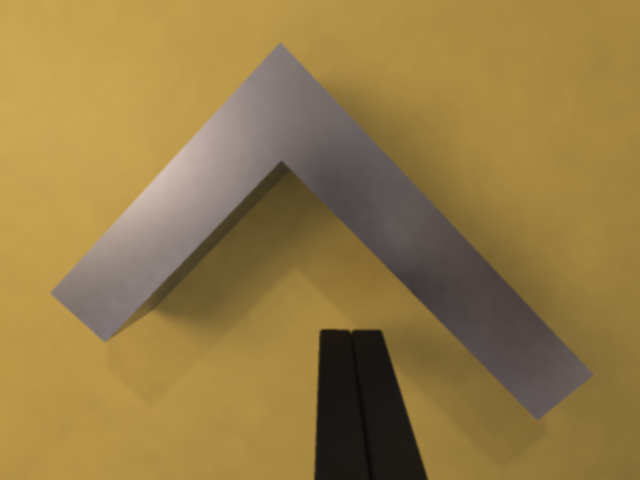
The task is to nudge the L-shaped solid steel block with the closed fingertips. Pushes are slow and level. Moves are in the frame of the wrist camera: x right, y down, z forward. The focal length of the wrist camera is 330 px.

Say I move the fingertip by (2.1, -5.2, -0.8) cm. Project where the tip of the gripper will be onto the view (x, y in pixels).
(409, 204)

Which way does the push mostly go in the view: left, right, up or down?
up

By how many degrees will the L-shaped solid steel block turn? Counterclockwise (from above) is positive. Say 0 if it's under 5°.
23
